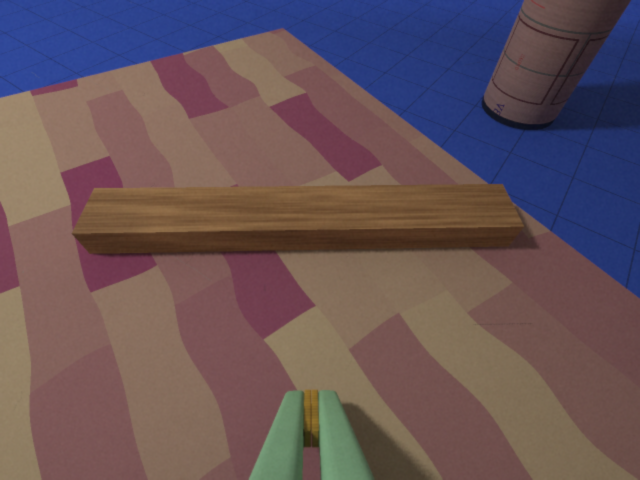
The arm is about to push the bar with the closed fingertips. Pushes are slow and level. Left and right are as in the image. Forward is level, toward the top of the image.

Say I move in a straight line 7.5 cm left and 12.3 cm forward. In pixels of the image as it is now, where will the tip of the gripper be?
(186, 169)

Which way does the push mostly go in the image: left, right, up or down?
up

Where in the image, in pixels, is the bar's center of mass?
(303, 217)

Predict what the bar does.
It slides, and turns clockwise by about 25° (seen from above).
